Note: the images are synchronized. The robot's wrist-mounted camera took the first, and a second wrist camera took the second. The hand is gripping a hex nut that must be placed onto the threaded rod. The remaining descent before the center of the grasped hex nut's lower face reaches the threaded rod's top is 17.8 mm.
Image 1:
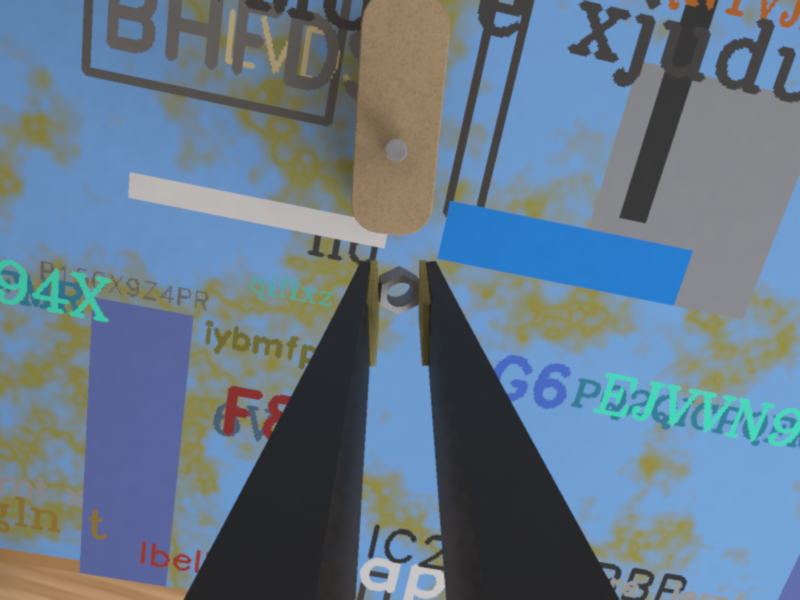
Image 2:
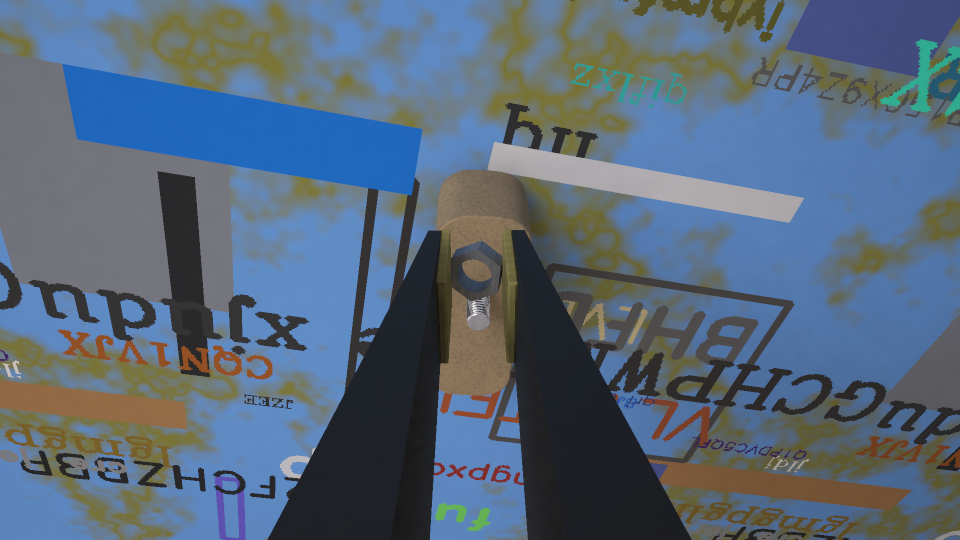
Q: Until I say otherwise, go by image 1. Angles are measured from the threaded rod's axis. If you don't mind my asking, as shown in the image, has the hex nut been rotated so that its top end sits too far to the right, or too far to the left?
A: Its top end sits 11° too far to the right.
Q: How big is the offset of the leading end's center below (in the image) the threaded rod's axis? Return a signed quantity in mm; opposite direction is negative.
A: 32
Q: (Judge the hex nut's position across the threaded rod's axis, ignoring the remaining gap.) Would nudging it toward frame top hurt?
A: No
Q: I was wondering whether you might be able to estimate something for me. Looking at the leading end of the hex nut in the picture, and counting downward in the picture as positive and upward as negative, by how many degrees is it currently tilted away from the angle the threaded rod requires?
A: -15°
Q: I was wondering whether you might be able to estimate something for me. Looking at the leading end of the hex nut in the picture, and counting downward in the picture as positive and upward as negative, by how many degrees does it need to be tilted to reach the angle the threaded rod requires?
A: +15°
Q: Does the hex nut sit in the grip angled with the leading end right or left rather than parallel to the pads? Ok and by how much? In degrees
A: 11° left
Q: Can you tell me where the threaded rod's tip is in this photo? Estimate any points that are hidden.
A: (396,150)
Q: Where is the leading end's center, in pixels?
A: (396,284)
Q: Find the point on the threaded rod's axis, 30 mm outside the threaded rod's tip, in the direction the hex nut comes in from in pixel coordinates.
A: (396,149)
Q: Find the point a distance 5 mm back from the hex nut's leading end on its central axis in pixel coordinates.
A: (400,294)
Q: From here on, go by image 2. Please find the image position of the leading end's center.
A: (478,265)
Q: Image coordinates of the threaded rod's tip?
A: (478,322)
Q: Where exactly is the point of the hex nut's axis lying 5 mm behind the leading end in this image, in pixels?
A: (474,275)
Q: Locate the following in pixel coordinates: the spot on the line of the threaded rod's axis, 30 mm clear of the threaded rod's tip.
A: (479,419)
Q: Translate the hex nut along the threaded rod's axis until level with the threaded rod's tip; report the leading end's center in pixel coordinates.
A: (478,214)
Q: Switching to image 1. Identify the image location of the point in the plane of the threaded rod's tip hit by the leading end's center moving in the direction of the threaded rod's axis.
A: (396,269)
